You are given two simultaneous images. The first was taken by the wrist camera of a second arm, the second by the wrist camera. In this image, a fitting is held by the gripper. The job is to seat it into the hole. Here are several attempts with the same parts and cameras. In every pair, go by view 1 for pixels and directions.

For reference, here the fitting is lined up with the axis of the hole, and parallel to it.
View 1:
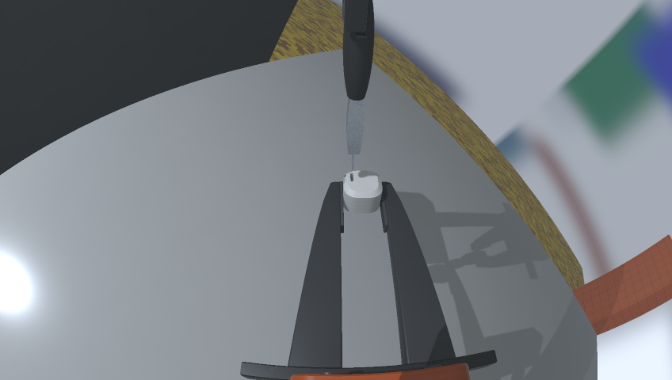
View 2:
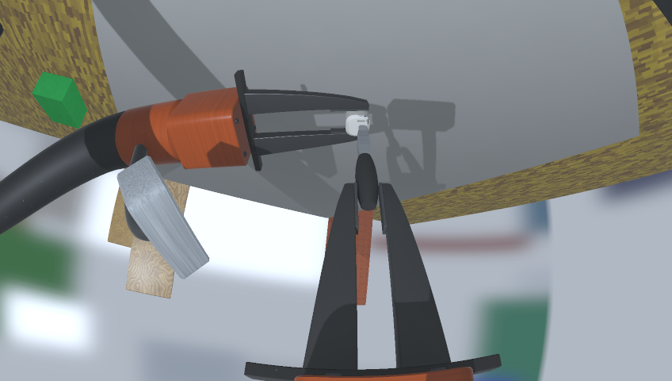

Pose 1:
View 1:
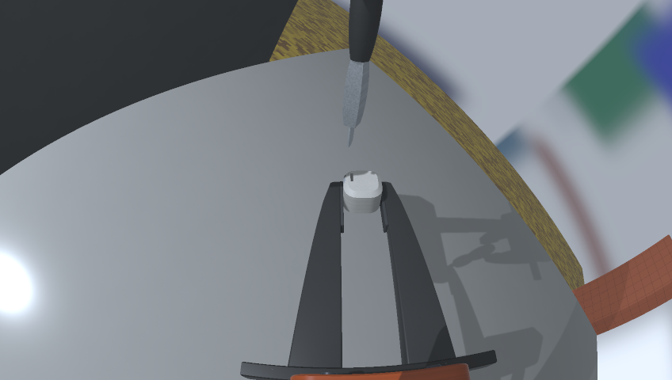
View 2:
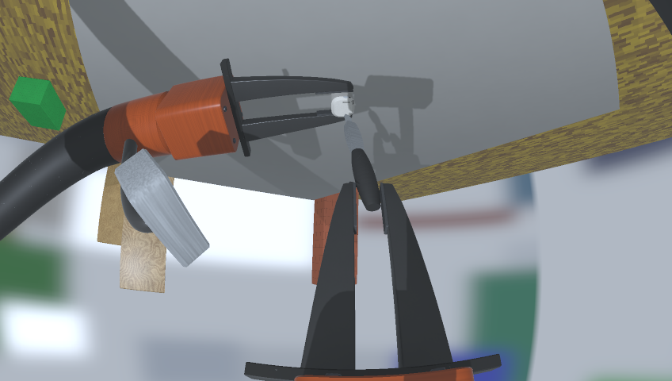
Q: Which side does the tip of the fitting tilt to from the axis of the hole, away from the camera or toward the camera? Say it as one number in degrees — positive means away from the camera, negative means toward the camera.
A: -6
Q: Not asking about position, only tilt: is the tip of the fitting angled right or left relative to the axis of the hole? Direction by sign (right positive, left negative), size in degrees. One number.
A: -4
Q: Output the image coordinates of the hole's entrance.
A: (351, 177)
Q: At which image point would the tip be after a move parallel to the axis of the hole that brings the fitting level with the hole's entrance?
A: (347, 179)
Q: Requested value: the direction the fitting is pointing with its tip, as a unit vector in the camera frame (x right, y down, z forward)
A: [-0.08, 0.74, 0.67]

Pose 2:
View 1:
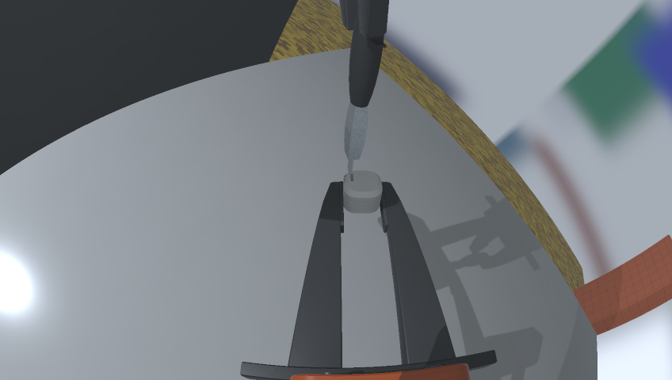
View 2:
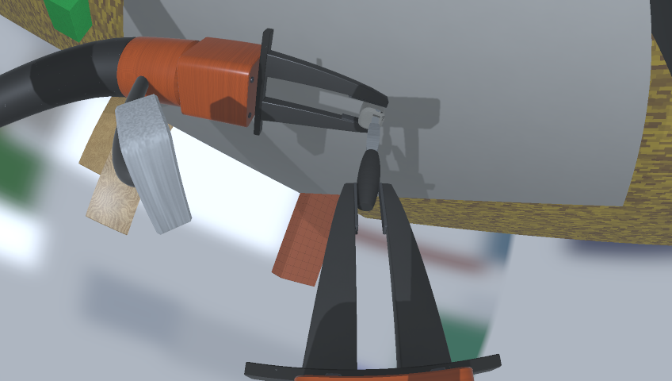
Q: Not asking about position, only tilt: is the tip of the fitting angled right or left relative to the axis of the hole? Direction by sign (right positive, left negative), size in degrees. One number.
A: -4
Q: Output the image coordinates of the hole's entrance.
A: (351, 177)
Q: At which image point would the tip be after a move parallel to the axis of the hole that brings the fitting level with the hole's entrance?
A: (349, 178)
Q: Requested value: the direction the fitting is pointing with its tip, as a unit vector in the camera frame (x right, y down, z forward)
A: [-0.07, 0.67, 0.74]

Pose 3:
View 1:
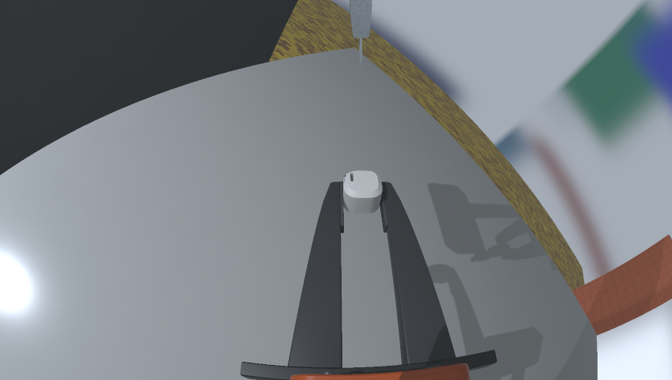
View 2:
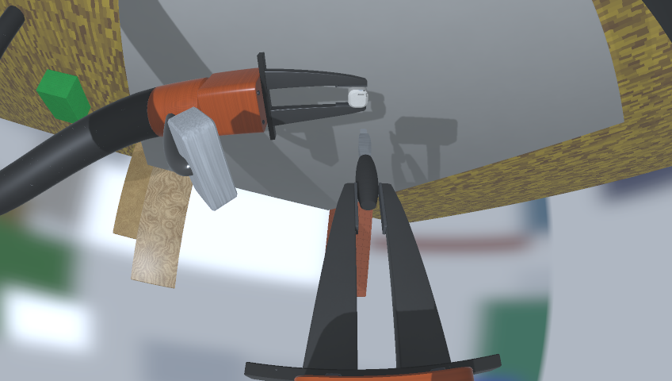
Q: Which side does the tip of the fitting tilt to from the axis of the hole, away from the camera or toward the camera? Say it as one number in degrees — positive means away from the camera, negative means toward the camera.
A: 1
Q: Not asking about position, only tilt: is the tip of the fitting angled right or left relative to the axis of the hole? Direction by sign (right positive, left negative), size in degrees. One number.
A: 2
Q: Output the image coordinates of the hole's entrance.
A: (351, 177)
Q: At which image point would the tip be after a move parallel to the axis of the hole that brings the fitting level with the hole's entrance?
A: (353, 178)
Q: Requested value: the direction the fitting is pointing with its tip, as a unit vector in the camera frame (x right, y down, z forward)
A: [0.04, 0.66, 0.75]
